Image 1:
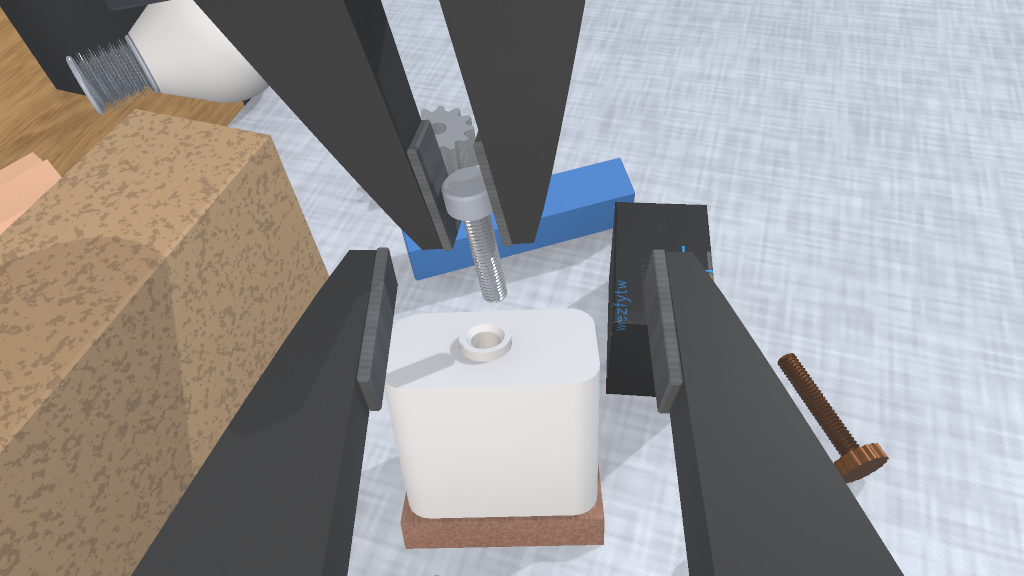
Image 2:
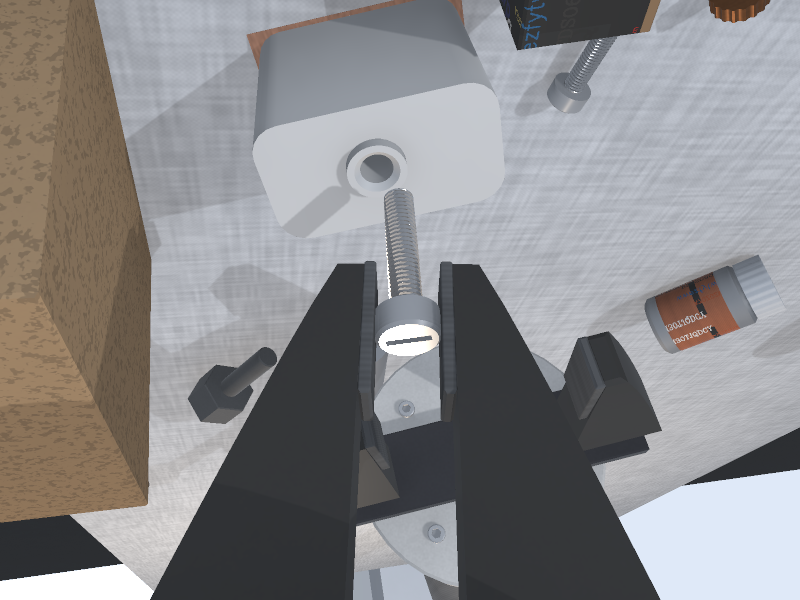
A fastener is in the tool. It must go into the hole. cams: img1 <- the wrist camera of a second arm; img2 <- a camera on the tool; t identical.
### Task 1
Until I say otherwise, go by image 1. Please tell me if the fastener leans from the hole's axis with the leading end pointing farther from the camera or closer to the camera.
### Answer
farther
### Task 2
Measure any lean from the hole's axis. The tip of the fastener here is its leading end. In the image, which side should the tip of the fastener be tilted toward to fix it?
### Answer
Left
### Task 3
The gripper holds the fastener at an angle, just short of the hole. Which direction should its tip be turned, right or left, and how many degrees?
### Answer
Left, 6 degrees
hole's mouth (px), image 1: [484, 336]
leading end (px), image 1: [495, 294]
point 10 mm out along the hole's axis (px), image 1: [481, 302]
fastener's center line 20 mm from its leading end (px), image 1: [479, 229]
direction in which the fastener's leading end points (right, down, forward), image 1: [0.15, 0.70, 0.69]
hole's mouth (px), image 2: [377, 172]
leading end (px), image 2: [398, 198]
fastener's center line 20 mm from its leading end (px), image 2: [404, 280]
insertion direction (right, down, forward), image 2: [-0.12, -0.69, 0.71]
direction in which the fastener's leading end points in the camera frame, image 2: [-0.06, -0.82, 0.57]
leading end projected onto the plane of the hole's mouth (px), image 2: [392, 165]
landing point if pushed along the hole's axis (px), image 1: [498, 333]
